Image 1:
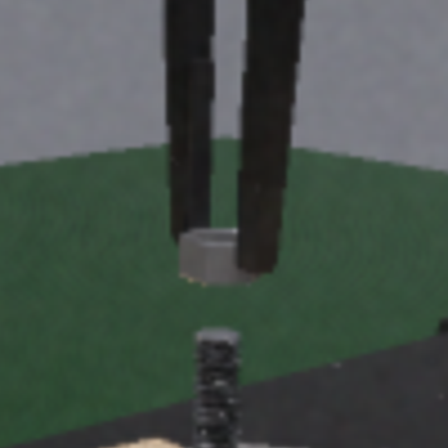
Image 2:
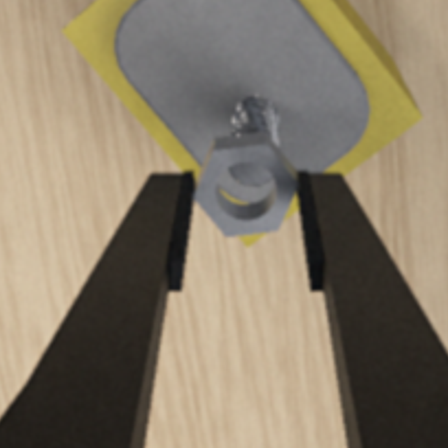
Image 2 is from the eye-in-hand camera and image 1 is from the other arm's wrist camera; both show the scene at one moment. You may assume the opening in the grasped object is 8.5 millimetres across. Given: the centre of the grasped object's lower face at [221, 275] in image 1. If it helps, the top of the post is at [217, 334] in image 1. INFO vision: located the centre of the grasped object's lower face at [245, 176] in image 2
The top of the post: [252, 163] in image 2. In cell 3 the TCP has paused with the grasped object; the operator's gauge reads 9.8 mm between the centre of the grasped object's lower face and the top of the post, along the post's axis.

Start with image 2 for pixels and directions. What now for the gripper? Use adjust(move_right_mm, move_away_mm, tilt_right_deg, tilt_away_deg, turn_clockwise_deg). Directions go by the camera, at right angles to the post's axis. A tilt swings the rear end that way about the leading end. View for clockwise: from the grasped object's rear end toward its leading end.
adjust(0.9, 1.1, -2, 0, 0)

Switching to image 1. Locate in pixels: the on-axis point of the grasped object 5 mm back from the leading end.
[222, 246]

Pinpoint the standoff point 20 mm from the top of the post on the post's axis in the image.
[219, 217]

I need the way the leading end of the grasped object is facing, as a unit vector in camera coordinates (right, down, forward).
[-0.04, 0.95, 0.30]

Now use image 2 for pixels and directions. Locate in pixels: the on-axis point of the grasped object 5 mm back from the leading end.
[246, 187]

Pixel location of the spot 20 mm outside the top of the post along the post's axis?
[249, 208]

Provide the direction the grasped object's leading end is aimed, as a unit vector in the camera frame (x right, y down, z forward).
[-0.01, -0.34, 0.94]

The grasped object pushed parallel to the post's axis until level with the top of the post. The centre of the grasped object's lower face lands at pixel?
[247, 156]

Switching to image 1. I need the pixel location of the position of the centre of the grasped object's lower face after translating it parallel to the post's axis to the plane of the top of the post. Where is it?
[220, 332]

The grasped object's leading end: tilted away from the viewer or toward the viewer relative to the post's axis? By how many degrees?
2 degrees away
